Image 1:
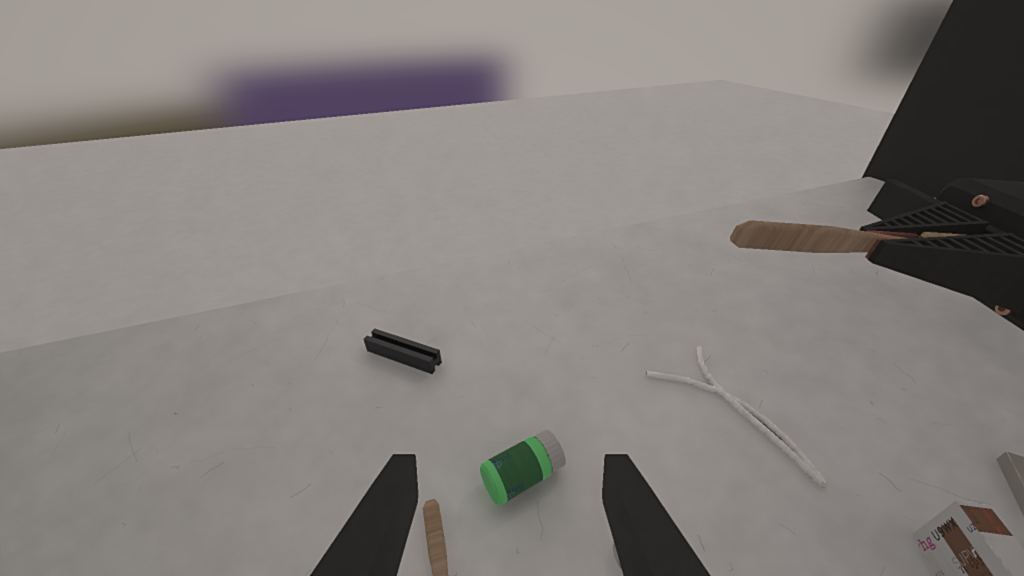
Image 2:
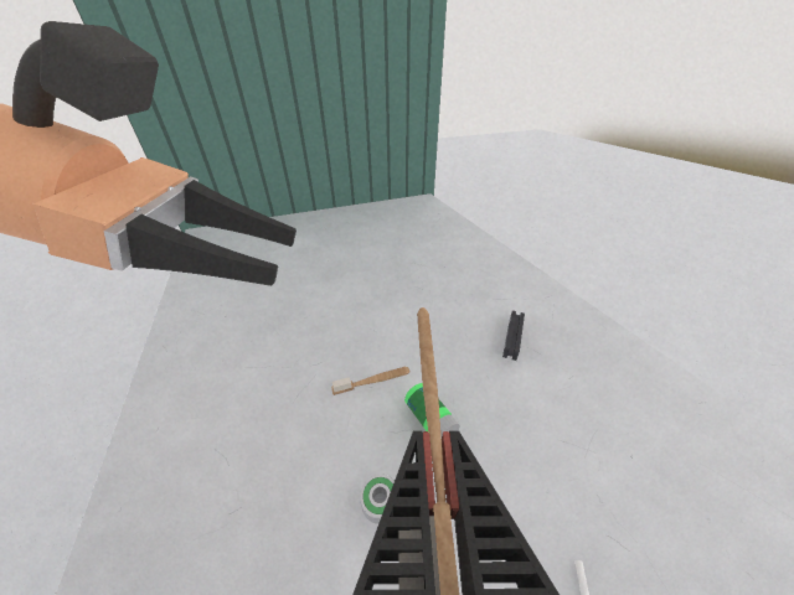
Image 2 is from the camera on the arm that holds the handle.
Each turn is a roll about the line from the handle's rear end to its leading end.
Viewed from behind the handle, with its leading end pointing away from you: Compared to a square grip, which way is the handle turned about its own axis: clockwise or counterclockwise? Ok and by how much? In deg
counterclockwise, 8 degrees
